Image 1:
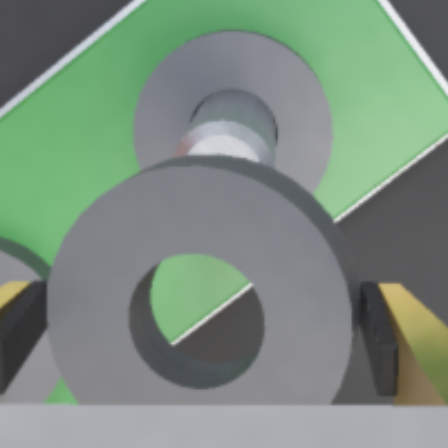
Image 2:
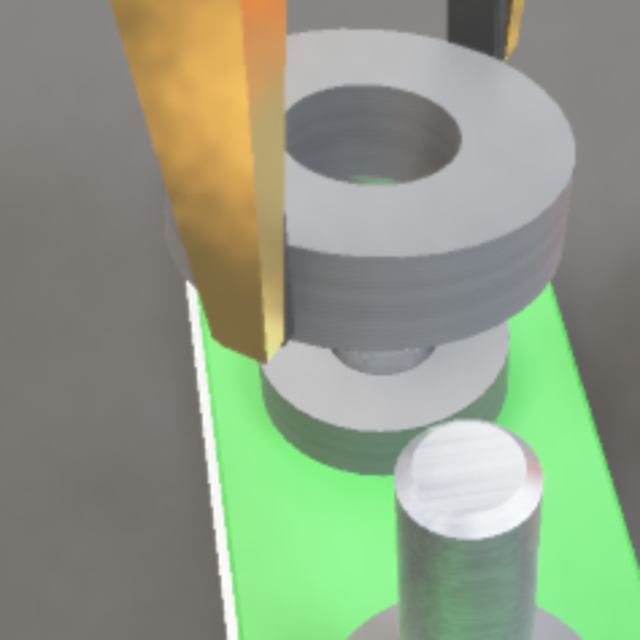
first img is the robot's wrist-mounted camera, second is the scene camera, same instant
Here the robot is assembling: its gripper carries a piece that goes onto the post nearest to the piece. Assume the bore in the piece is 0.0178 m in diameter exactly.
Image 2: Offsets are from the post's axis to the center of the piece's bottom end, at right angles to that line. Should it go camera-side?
Yes.
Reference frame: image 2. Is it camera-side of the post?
No.
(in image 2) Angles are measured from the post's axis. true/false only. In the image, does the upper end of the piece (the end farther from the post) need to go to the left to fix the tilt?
true
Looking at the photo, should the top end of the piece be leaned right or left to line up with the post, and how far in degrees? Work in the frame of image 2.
Left, 4°
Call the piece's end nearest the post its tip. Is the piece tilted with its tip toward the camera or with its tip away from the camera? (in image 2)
It's tilted 8° with its tip toward the camera.
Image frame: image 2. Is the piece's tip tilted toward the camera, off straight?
Yes.
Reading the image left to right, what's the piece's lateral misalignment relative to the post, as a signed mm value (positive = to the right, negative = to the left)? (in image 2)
-10.6 mm
